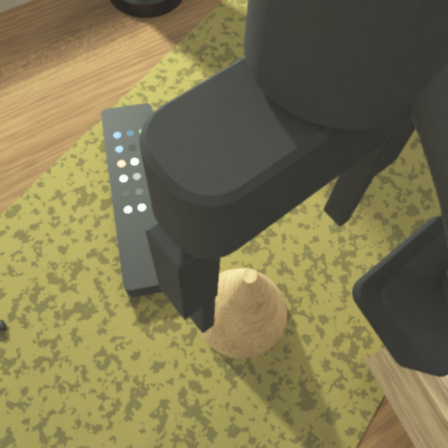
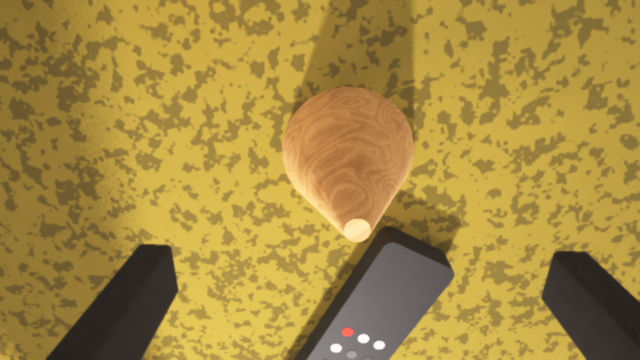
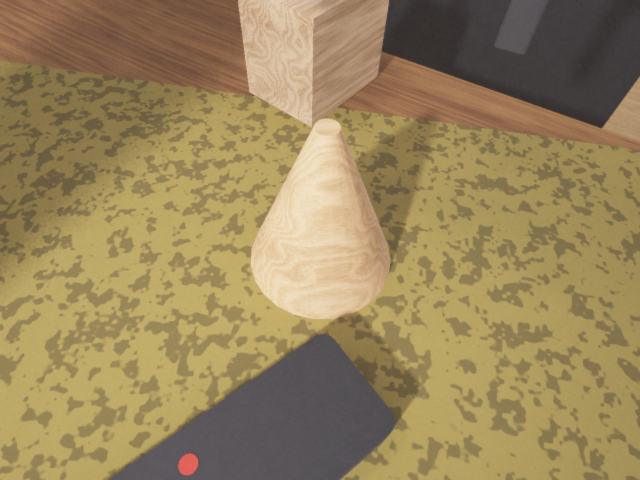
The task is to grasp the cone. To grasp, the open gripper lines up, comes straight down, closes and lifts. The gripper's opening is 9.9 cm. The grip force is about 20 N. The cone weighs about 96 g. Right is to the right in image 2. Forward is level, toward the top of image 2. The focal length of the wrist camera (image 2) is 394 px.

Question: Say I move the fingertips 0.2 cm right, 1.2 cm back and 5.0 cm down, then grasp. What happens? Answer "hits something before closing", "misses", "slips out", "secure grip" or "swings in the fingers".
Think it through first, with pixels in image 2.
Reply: Open fingertips: [230, 218] and [478, 222]
Their height above the table: 8.1 cm
Way in: clear.
The fingers overlap it by 0.8 cm from their tips.
Width at the pads: 1.4 cm
Once gripped, the pads press on it about 20° from head-on.
Weight: about 96 g
Center of mass: [349, 169], 0.1 cm horizontally from the middle of where it's gripped
The pads can hold that.
Answer: secure grip

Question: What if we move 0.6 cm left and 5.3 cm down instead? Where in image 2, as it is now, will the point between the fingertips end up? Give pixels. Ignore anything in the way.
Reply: [335, 188]

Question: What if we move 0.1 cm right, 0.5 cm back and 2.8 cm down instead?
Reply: [355, 231]

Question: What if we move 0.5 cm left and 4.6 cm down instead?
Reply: [336, 196]
